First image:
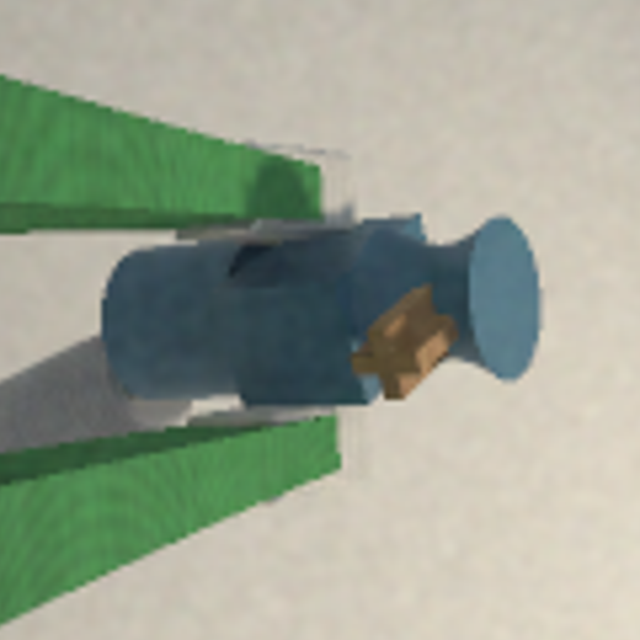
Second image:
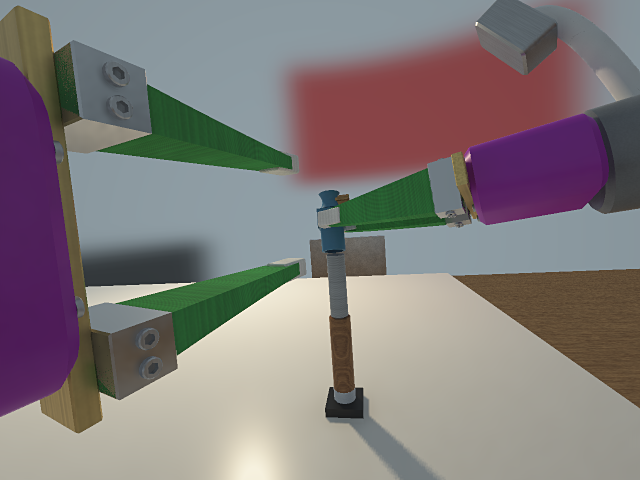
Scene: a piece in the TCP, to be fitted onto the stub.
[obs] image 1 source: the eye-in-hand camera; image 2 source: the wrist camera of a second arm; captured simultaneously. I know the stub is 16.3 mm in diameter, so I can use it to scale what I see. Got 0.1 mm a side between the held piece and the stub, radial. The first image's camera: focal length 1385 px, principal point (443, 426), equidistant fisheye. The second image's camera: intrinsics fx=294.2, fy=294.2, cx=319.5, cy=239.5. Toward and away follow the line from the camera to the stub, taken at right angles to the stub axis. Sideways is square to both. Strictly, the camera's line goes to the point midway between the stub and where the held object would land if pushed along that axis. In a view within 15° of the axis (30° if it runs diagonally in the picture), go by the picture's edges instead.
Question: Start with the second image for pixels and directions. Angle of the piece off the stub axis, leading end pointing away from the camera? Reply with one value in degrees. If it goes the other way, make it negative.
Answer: -16
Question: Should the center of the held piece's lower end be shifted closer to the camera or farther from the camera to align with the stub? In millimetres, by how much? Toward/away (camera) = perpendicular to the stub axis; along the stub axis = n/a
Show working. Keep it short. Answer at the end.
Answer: The second image: leading end at (334, 251), stub at (335, 253)
The first image: leading end at (150, 324), stub at (157, 370)
Let g be the gap along the axis, d the offset away from the second image's camera, and s the offset to the right in the second image
s ≈ -1.1 mm
In the second image it looks 2.2 mm out along the axis: 0.99 g + 0.13 d = 2.2
In the first image it looks -6.1 mm across the axis (down is positive): 0.96 d + 0.29 s = -6.1
Solving: g = 3.0 mm, d = -6.0 mm
=> 6.0 mm farther
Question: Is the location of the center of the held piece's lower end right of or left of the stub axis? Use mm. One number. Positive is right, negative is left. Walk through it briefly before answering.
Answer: Leading end at (334, 251), stub at (335, 253)
Gap along the axis ≈ 2.9 mm
Pushed straight on, it lands at (334, 254)
Its miss has a component of 1.3 px left
Scale that way ≈ 1.12 px/mm
Offset = 1.3 / 1.12 = 1.2 mm
=> -1.2
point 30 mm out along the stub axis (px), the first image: (310, 306)
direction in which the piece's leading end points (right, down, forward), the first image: [-0.88, 0.02, 0.47]
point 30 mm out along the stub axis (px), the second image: (333, 220)
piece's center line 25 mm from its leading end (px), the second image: (331, 223)
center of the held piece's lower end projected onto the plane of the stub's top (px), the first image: (137, 330)
